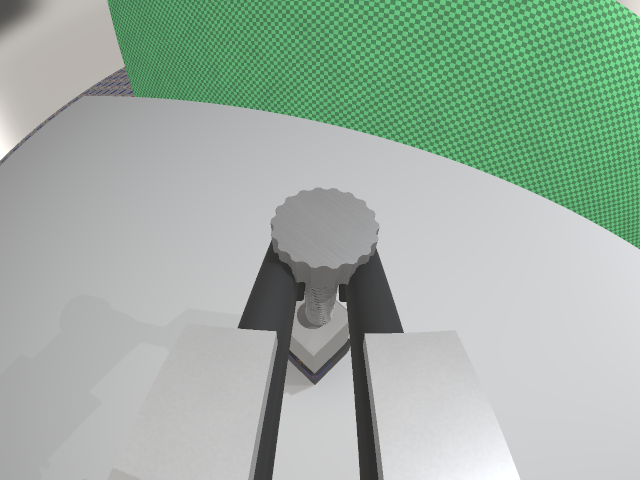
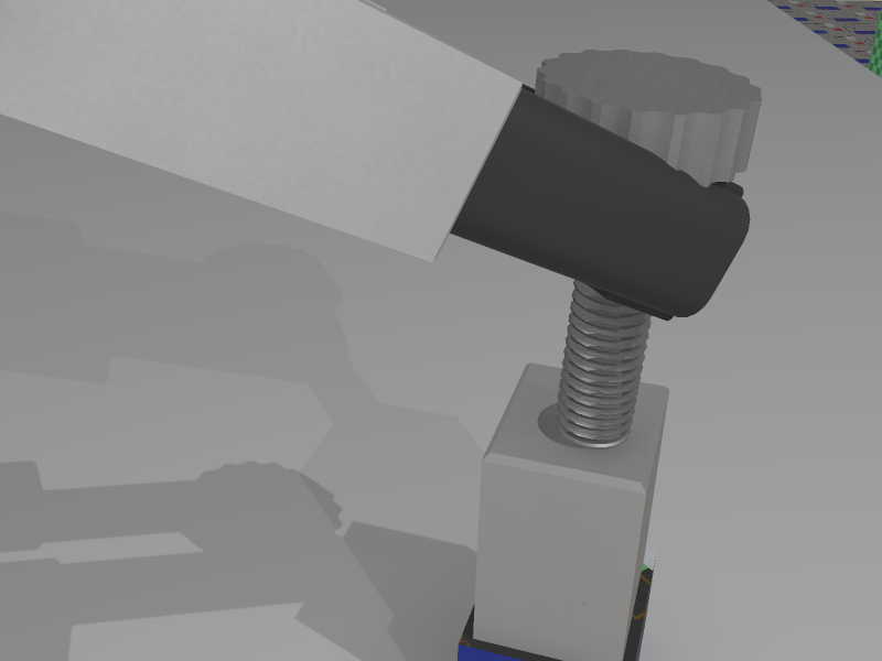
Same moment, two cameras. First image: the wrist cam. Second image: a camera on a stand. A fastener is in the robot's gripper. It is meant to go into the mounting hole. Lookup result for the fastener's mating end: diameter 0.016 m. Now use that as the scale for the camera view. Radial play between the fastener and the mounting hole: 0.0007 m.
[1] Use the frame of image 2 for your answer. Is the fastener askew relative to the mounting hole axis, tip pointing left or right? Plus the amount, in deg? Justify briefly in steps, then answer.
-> Tip at (592, 428)
50 mm back along its center line: (628, 203)
If it were straight, that would be at (616, 202)
The difference has a component of 11.7 px right
At about 5.54 px/mm, that's 11.7 / 5.54 = 2.1 mm
Its upper end leans asin(2.1 / 50) = 2° that way, so its tip points left
Answer: left, 2°

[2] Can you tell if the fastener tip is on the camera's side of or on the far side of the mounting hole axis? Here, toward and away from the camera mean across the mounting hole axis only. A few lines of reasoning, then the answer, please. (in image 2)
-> Image 2: tip at (592, 428), mounting hole at (579, 423)
Image 1: tip at (319, 313), mounting hole at (312, 314)
Let g be the gap along the axis, d the offset away from image 2's camera, and s the offset to the right in image 2
s ≈ 2.8 mm
In image 2 it looks -0.6 mm out along the axis: 0.83 g + 0.56 d = -0.6
In image 1 it looks 3.9 mm across the axis (right is positive): -0.76 d + 0.65 s = 3.9
Solving: g = 1.1 mm, d = -2.7 mm
Answer: camera's side
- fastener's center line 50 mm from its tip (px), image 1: (322, 261)
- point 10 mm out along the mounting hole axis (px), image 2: (583, 383)
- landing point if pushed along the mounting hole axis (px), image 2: (591, 432)
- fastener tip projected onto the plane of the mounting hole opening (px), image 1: (319, 313)
